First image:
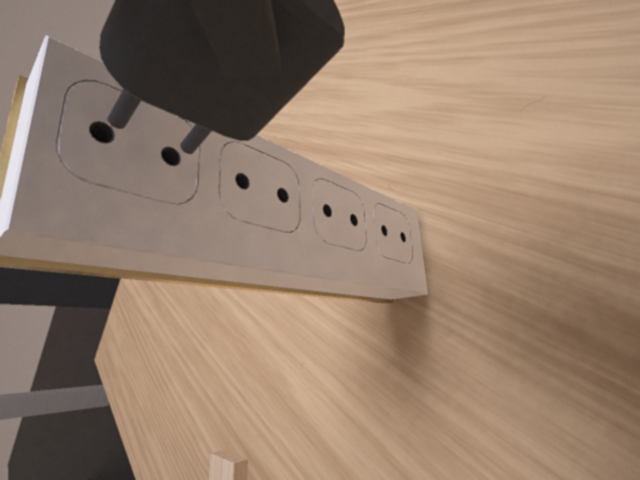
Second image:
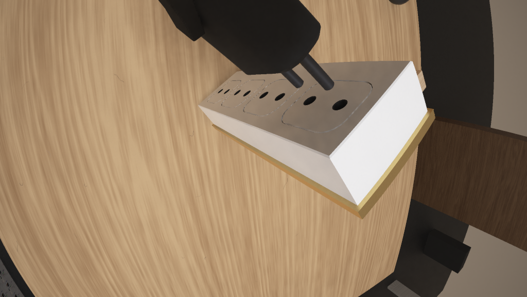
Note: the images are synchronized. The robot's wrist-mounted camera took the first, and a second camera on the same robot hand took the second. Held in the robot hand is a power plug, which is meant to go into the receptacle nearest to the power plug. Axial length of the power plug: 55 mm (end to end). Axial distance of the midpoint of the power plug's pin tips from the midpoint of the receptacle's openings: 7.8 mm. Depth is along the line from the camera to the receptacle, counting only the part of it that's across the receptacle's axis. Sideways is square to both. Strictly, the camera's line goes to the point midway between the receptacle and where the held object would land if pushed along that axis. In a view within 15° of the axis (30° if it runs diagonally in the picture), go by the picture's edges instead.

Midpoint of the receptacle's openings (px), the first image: (138, 145)
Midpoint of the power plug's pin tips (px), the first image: (153, 136)
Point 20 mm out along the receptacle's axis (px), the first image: (171, 113)
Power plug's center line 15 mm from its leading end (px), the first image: (179, 100)
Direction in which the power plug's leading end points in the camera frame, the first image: [-0.69, 0.44, 0.58]
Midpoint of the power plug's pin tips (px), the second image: (314, 85)
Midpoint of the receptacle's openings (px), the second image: (323, 102)
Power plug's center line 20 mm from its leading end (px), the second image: (279, 50)
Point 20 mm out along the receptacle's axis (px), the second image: (298, 60)
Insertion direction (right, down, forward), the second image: [0.56, 0.69, 0.46]
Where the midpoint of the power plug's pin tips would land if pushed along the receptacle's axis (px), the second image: (323, 101)
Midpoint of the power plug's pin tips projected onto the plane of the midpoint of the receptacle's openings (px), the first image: (141, 148)
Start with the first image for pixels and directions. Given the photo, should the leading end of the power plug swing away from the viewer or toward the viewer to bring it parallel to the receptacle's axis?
Away
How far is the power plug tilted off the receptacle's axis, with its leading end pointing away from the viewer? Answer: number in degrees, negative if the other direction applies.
-11
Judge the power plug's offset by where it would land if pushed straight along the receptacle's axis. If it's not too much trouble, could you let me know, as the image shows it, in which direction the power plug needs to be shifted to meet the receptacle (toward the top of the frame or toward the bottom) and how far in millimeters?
Toward the top of the frame, 1.0 mm
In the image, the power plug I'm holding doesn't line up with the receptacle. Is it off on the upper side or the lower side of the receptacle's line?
lower
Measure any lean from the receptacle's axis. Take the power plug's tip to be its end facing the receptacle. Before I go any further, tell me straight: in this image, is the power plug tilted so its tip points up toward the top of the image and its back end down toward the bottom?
No
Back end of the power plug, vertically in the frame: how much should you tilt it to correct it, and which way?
7°, down
